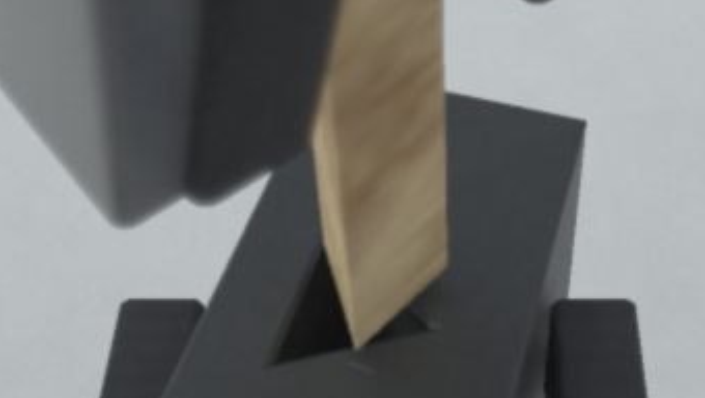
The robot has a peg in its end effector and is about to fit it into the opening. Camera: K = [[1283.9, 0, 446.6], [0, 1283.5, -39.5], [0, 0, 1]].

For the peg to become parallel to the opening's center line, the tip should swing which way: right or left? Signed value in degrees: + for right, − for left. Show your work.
Tip at (376, 285)
20 mm back along its center line: (363, 117)
If it were straight, that would be at (364, 117)
The difference has a component of 1.3 px left
At about 14.67 px/mm, that's 1.3 / 14.67 = 0.1 mm
Its rear end leans asin(0.1 / 20) = 0° that way
=> 0

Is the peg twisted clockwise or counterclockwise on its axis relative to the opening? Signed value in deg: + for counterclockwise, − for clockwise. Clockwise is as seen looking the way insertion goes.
+33

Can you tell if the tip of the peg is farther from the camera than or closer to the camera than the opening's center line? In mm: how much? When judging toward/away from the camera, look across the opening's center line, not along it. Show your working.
Tip at (376, 285), opening at (343, 304)
Gap along the axis ≈ 1.3 mm
Pushed straight in, it lands at (376, 295)
Its miss has a component of 5.8 px farther from the camera
Scale that way ≈ 10.87 px/mm
Offset = 5.8 / 10.87 = 0.5 mm
=> Farther, 0.5 mm

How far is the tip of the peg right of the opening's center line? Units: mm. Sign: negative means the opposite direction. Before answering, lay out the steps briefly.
Tip at (376, 285), opening at (343, 304)
Gap along the axis ≈ 1.3 mm
Pushed straight in, it lands at (376, 295)
Its miss has a component of 33.8 px right
Scale that way ≈ 12.68 px/mm
Offset = 33.8 / 12.68 = 2.7 mm
=> +2.7

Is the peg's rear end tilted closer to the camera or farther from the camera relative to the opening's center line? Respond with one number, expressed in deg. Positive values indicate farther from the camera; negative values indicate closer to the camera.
0

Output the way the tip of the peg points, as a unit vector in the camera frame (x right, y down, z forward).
[0.01, 0.74, 0.67]

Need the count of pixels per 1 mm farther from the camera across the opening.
10.9
